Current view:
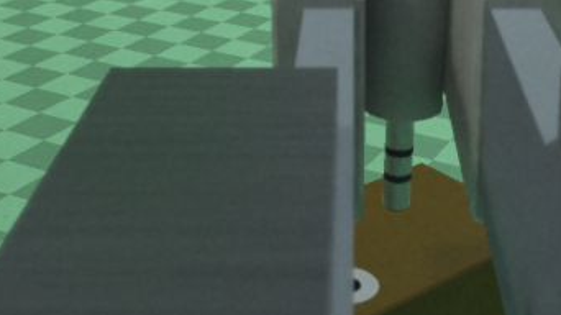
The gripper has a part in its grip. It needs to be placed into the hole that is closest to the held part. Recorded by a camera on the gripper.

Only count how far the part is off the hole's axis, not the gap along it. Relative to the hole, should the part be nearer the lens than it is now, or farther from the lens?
Nearer

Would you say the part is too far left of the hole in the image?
No
